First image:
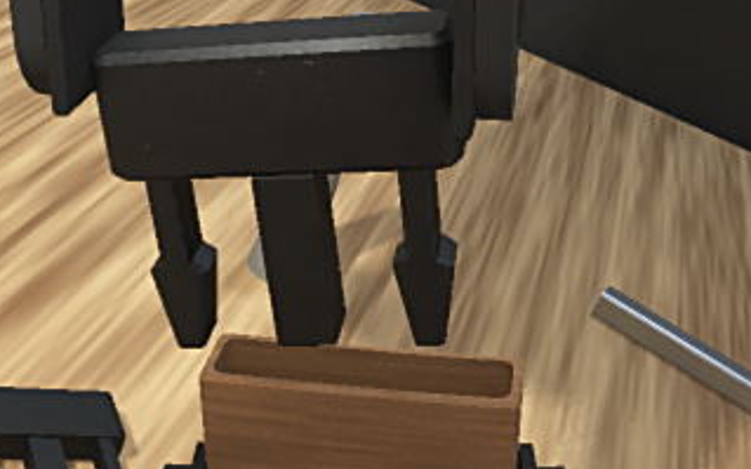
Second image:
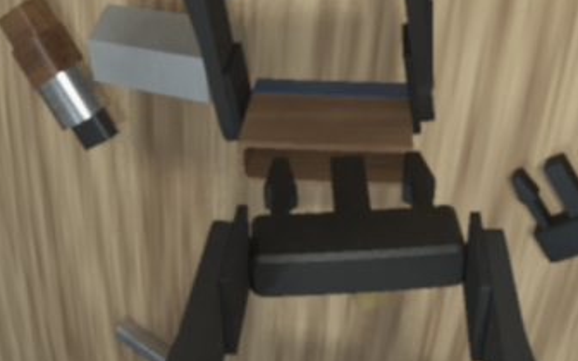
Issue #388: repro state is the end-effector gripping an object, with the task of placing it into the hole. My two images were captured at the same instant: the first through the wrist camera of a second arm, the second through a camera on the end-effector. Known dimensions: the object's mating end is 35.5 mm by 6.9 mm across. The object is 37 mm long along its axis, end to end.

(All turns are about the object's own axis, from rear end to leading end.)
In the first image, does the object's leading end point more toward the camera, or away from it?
Away
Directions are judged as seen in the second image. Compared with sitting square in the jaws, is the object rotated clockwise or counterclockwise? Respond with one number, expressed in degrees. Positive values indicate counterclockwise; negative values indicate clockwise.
2
